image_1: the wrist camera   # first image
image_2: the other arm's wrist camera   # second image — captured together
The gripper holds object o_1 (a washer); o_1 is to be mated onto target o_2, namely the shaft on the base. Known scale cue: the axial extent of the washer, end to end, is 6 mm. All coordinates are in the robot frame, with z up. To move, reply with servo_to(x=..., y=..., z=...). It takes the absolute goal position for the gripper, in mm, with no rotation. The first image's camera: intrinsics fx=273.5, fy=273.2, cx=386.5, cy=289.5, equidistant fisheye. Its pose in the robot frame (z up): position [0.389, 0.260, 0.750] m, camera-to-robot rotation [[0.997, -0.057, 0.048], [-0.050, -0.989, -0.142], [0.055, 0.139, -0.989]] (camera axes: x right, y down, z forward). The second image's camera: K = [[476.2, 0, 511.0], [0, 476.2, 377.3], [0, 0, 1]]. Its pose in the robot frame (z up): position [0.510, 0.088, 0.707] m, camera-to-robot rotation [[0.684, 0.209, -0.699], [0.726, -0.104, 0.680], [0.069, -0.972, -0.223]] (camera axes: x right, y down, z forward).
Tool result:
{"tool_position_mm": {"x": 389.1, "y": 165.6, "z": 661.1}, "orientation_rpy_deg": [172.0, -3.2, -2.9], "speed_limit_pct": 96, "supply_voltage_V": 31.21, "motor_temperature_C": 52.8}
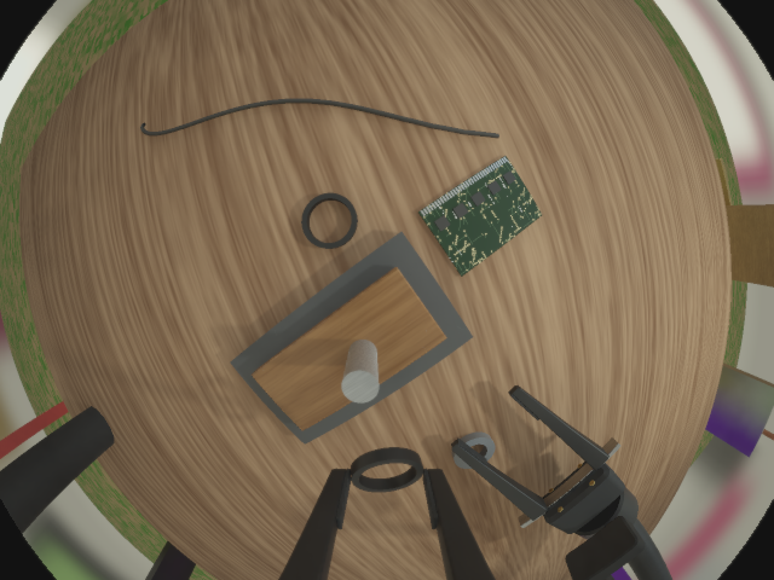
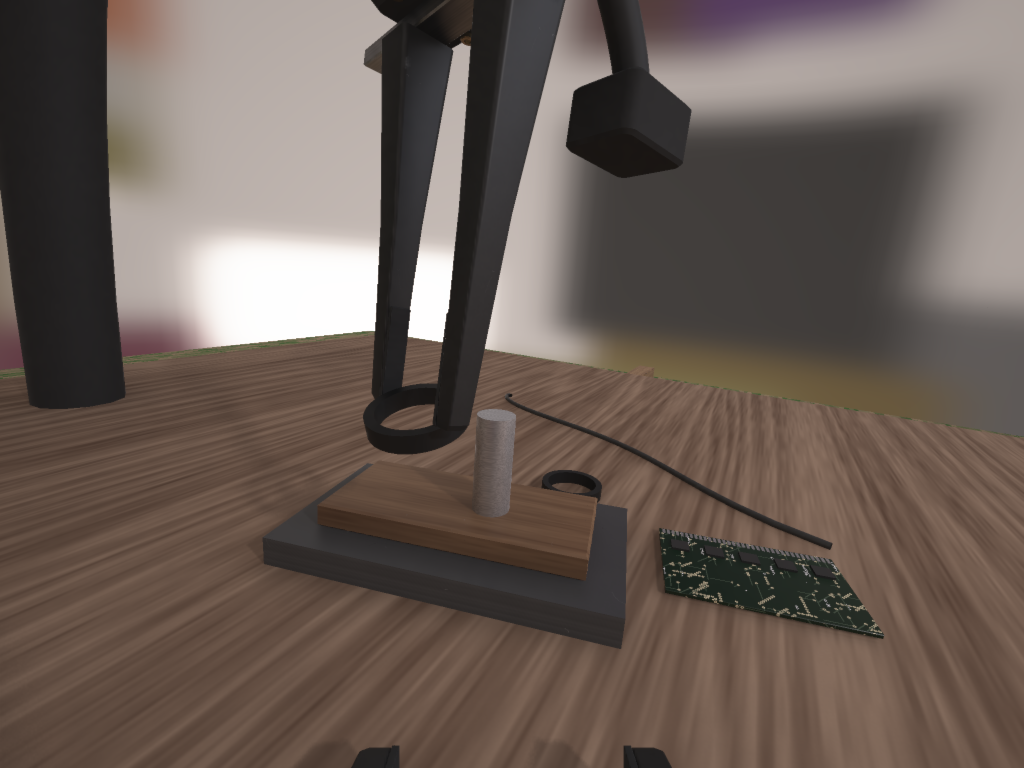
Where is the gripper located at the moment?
{"x": 389.1, "y": 165.6, "z": 661.1}

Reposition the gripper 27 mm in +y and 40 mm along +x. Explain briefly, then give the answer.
Now at {"x": 389.1, "y": 165.6, "z": 661.1}
Move by {"x": 40.0, "y": 27.0, "z": 0.0}
x: 389.1 + 40.0 = 429.1
y: 165.6 + 27.0 = 192.6
z: 661.1 + 0.0 = 661.1
=> servo_to(x=429.1, y=192.6, z=661.1)

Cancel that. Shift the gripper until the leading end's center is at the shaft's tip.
servo_to(x=381.1, y=205.7, z=655.6)
